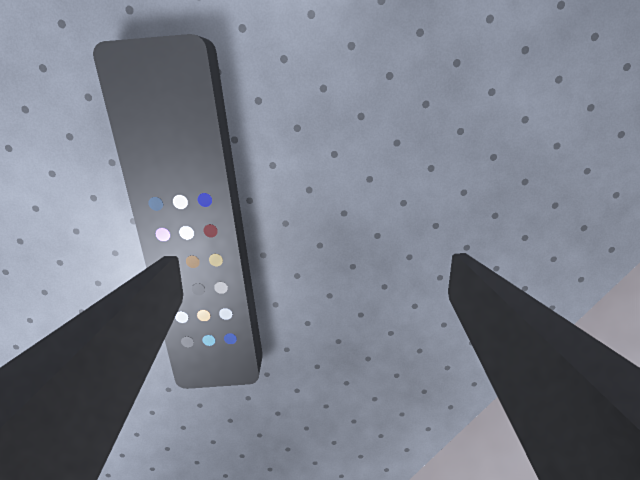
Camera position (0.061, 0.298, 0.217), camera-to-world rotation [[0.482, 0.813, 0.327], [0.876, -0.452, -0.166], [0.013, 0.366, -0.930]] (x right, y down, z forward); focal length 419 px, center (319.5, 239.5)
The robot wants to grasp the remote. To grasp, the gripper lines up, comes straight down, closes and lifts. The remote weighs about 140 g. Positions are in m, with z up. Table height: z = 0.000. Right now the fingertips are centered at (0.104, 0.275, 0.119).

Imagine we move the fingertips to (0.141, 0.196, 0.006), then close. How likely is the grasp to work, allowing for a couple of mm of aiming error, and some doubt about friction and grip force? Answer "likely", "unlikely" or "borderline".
borderline

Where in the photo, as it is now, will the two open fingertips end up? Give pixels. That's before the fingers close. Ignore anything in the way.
(163, 299) and (286, 298)

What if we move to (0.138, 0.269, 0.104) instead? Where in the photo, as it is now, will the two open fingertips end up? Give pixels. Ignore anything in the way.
(242, 347) and (460, 345)

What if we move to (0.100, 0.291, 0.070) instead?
(250, 186) and (446, 185)
